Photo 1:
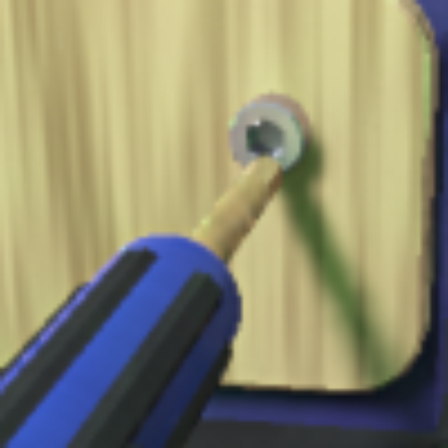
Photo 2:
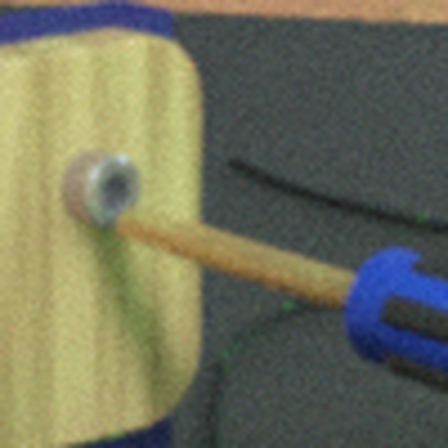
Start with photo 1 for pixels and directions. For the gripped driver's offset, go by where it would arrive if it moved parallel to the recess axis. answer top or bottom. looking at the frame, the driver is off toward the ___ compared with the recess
bottom

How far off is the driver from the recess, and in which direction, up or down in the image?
3.7 mm down

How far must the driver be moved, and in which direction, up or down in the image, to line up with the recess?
3.7 mm up
